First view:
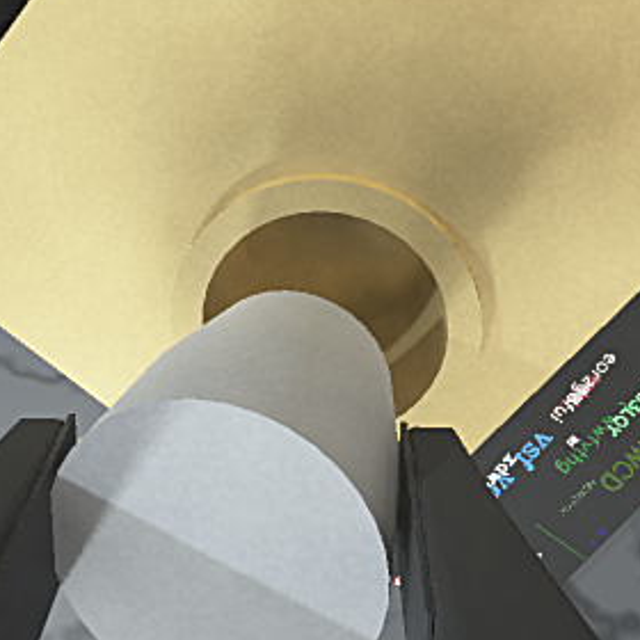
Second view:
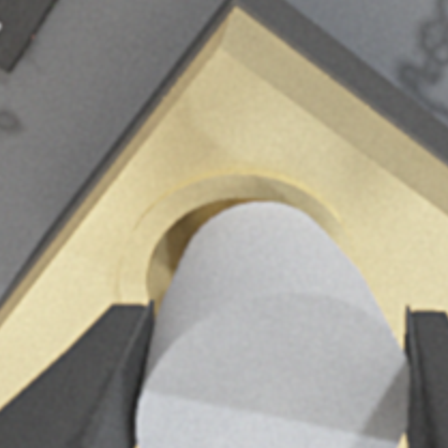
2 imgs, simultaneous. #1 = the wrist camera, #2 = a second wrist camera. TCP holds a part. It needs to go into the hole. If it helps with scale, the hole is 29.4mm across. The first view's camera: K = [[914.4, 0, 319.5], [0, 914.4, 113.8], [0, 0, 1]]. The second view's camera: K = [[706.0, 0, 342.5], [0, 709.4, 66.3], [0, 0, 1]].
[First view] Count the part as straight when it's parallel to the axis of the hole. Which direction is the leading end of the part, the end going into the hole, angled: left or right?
right

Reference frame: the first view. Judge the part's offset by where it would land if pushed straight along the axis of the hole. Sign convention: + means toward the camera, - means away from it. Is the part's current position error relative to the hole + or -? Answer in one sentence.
The error is -.

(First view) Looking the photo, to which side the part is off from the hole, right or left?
Left
